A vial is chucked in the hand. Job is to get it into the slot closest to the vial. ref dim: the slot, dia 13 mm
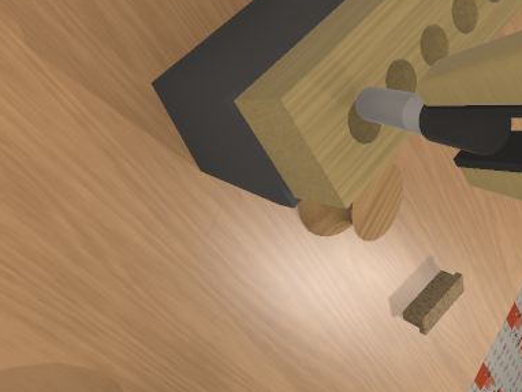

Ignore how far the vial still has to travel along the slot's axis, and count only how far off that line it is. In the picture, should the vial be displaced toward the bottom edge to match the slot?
Yes
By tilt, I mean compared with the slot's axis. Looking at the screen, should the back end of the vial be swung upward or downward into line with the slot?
upward
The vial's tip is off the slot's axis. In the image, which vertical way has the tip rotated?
Up
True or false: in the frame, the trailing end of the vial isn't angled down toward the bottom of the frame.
False
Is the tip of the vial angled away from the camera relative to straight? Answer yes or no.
yes
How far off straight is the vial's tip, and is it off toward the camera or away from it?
10.0°, away from the camera
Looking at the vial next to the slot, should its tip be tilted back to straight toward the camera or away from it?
Its tip should be tilted back toward the camera.
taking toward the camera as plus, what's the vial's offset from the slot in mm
+1.1 mm
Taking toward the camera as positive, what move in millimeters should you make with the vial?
-1.1 mm
